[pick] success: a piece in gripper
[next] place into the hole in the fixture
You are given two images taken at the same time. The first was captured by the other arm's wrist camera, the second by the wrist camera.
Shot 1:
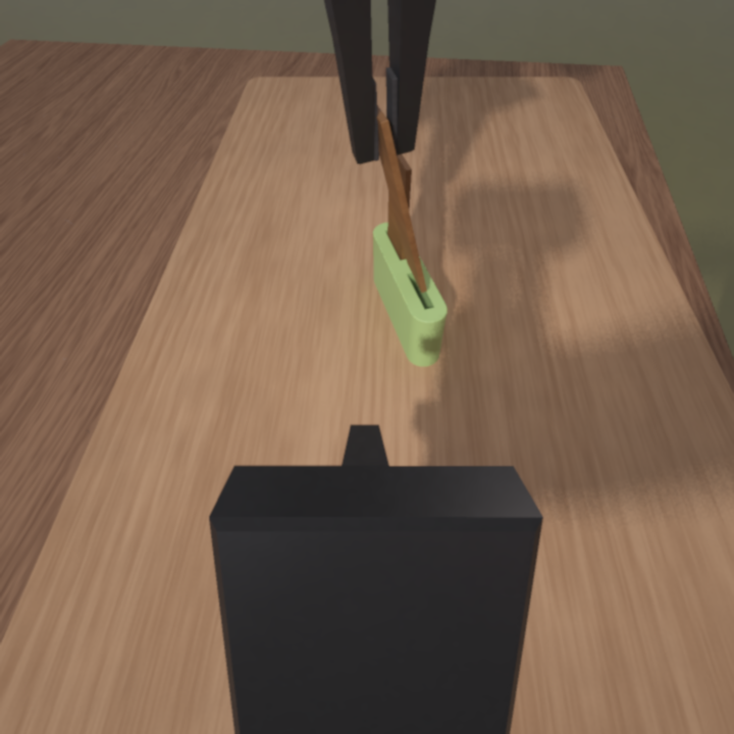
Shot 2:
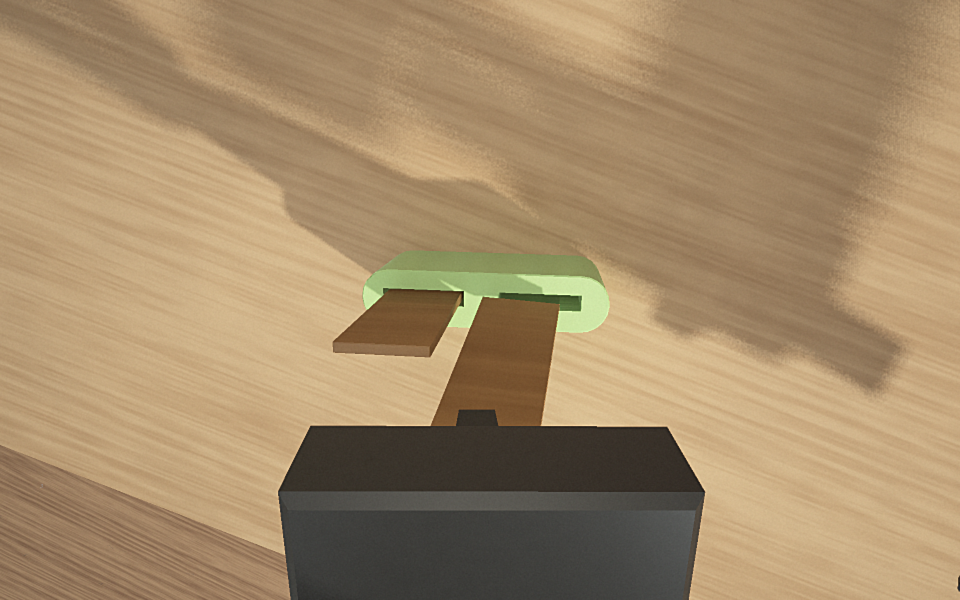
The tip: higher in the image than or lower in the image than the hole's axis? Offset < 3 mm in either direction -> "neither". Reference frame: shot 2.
neither
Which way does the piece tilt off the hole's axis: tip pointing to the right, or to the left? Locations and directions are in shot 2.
right
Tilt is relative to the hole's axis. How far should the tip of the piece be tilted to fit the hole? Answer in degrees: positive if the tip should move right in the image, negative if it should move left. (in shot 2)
-5°
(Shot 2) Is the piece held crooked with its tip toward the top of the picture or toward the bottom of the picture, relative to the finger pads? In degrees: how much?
9 deg up
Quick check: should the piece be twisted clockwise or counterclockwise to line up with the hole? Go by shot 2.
counterclockwise
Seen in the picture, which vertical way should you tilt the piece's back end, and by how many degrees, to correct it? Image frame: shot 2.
Up, 13°
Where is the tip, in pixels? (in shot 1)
x=417, y=277
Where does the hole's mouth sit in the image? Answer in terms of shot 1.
x=420, y=290
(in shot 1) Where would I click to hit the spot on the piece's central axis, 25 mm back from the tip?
x=405, y=231
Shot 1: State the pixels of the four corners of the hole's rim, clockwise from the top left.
x=406, y=274, x=416, y=271, x=434, y=307, x=424, y=309
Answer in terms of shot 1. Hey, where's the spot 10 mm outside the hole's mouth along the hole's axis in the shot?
x=421, y=273
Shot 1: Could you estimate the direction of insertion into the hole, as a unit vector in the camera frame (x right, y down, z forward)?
[0.02, 0.59, 0.81]
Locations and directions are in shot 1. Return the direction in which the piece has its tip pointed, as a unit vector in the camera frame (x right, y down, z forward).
[0.26, 0.58, 0.77]
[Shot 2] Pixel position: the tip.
x=520, y=303
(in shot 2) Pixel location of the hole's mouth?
x=539, y=302
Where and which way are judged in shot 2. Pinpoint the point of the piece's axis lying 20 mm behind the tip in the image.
x=510, y=342
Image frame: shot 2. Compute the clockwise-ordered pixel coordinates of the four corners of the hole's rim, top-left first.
x=497, y=292, x=582, y=295, x=581, y=311, x=497, y=308
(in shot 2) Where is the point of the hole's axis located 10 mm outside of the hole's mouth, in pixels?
x=538, y=311
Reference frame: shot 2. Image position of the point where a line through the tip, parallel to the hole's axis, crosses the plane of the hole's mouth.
x=521, y=300
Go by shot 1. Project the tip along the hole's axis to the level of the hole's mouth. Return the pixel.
x=416, y=282
